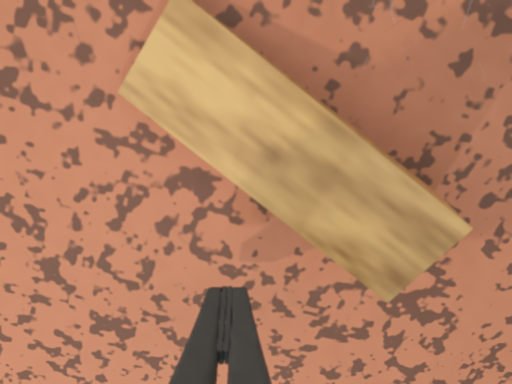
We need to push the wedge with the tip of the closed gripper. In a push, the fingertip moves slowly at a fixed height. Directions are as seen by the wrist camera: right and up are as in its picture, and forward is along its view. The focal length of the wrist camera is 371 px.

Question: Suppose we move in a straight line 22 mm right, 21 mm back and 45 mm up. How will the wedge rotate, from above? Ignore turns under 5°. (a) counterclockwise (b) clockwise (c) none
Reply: b

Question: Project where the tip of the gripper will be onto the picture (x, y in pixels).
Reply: [296, 163]
